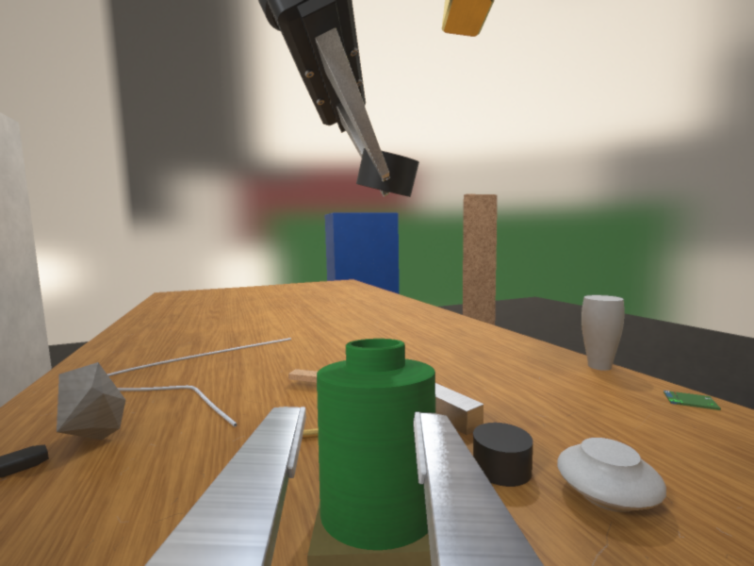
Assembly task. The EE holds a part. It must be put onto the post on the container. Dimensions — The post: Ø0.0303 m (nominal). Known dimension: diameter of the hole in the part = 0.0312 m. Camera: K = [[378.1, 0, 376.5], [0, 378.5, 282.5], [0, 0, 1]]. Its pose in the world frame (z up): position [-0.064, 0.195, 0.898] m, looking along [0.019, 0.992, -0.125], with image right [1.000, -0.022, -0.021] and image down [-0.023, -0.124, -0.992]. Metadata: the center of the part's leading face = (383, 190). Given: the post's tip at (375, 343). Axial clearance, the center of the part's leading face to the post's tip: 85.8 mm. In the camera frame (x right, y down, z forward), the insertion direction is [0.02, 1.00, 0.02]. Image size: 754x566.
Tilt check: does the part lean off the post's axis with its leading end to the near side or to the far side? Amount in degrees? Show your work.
Leading end at (383, 190)
20 mm back along its center line: (391, 156)
If it were straight, that would be at (382, 157)
The difference has a component of 2.3 px to the near side
At about 0.52 px/mm, that's 2.3 / 0.52 = 4.4 mm
Its back end leans asin(4.4 / 20) = 13° that way, so its leading end points to the far side
Answer: far side, 13 deg
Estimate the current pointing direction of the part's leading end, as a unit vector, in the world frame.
[-0.25, 0.13, -0.96]
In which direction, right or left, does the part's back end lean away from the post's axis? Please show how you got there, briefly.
Leading end at (383, 190)
20 mm back along its center line: (391, 156)
If it were straight, that would be at (382, 157)
The difference has a component of 8.4 px right
At about 1.66 px/mm, that's 8.4 / 1.66 = 5.1 mm
Its back end leans asin(5.1 / 20) = 15° that way, so its leading end points left
Answer: right
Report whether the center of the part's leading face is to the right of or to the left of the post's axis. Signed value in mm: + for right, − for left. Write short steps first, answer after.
Leading end at (383, 190), post at (375, 343)
Gap along the axis ≈ 85.8 mm
Pushed straight on, it lands at (386, 331)
Its miss has a component of 11.5 px right
Scale that way ≈ 1.78 px/mm
Offset = 11.5 / 1.78 = 6.5 mm
Answer: 6.5
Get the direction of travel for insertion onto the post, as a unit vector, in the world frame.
[0.00, -0.10, -0.99]
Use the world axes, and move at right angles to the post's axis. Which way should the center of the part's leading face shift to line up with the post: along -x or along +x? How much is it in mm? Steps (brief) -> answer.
Move right ≈ -6.5 mm, along [1.00, -0.03, 0.00]
Move to the far side ≈ -39.4 mm, along [0.03, 0.99, -0.10]
x: -6.5 × 1.0 + -39.4 × 0.03 = -7.7 mm
Answer: -x, 7.7 mm
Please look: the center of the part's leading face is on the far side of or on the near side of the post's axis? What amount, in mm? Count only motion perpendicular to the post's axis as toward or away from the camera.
Hard to tell from this view: somewhere between 31.0 mm to the far side and 43.0 mm to the far side. I'd look again from closer, or from another side.
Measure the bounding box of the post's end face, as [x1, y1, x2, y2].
[346, 338, 403, 348]
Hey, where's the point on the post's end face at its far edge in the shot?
(375, 338)
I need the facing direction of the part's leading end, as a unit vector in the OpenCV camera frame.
[-0.23, 0.94, 0.25]
